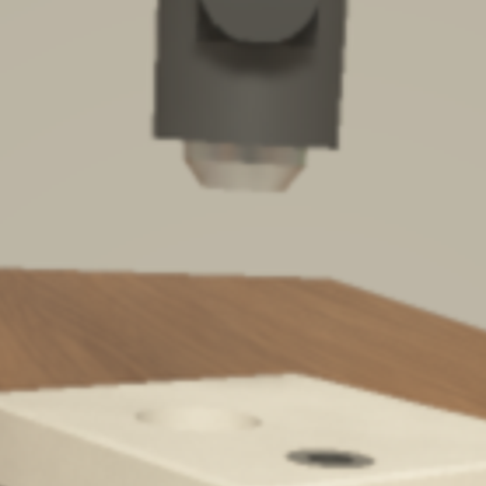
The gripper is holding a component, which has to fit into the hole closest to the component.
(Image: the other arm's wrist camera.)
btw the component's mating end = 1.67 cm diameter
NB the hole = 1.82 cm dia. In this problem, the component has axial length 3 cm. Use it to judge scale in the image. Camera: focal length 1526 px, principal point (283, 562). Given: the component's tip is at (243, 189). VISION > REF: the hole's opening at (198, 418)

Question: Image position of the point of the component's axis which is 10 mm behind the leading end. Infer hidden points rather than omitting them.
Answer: (246, 112)
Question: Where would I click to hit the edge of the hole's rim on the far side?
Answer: (199, 407)
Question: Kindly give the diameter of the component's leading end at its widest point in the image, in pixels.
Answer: 83
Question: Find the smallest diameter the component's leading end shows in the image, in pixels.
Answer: 3
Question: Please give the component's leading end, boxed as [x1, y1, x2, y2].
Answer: [201, 186, 284, 192]
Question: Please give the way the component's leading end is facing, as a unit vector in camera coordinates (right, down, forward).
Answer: [-0.06, 0.96, 0.27]
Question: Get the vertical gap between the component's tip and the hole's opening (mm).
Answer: 32.3
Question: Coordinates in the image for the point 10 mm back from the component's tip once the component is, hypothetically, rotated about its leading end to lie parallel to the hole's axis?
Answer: (246, 112)
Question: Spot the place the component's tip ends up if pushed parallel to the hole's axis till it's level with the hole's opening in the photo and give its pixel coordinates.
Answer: (231, 423)
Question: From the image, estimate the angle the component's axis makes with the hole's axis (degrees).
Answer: 0
